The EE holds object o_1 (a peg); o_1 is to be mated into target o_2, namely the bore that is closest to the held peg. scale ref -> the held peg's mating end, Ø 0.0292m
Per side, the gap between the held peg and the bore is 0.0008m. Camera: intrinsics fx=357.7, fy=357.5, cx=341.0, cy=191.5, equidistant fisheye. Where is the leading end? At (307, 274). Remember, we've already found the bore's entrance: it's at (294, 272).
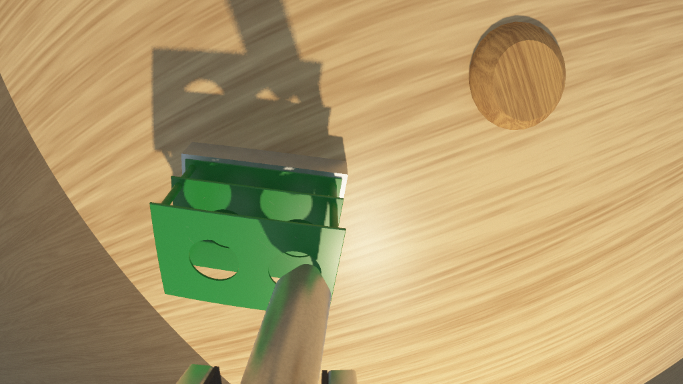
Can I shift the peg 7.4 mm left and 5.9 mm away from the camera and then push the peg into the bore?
No. Tilt the peg's tail end 7 degrees right and 5 degrees away from the camera, pivoting on its leading end. Then make that move, and guide it straight in.
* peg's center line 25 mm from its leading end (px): (300, 304)
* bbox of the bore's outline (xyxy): [268, 251, 321, 291]
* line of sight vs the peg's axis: 37 degrees
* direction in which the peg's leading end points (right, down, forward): [0.07, -0.39, 0.92]
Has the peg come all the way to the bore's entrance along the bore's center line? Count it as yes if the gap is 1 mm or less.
no
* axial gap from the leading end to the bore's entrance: 7.4 mm
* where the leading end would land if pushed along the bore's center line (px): (308, 265)
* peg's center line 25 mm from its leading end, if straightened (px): (305, 308)
